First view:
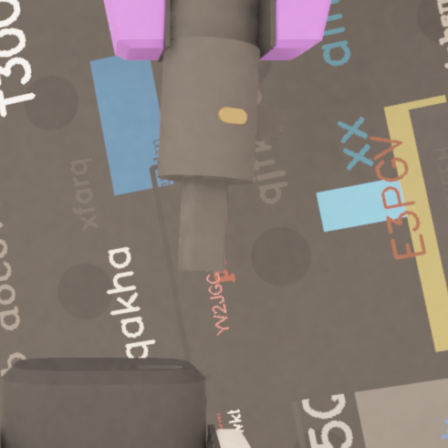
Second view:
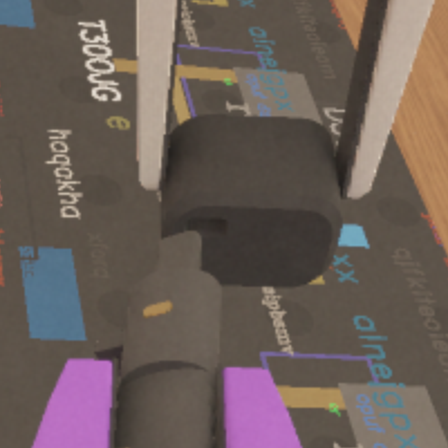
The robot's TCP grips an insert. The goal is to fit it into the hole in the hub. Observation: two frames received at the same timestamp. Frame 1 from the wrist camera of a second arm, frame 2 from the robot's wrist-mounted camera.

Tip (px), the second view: (180, 241)
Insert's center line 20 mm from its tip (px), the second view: (171, 339)
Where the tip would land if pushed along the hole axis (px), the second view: (180, 181)
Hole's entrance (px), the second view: (207, 227)
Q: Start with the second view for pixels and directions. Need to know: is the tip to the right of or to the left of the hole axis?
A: Left
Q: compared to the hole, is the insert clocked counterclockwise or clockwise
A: counterclockwise
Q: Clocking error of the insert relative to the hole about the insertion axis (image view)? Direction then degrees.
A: CCW 26.2 deg
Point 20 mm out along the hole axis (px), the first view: (155, 223)
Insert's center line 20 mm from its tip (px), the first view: (208, 118)
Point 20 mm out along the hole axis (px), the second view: (208, 317)
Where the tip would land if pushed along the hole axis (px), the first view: (202, 374)
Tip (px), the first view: (201, 270)
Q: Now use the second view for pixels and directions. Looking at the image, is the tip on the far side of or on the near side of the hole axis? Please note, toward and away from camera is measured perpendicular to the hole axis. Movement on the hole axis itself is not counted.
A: Near side
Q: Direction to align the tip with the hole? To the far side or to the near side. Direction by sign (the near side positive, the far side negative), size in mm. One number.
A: -9
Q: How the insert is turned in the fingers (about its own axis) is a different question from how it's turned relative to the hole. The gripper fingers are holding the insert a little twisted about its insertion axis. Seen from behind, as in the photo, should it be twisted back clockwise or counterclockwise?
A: Clockwise
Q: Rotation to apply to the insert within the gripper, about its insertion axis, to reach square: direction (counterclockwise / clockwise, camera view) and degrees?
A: clockwise, 26.1°
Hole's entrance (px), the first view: (156, 366)
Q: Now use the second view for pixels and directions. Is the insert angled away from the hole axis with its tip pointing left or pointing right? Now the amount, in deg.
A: Right, 3.0 degrees
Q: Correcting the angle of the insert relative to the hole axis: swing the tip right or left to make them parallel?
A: Left
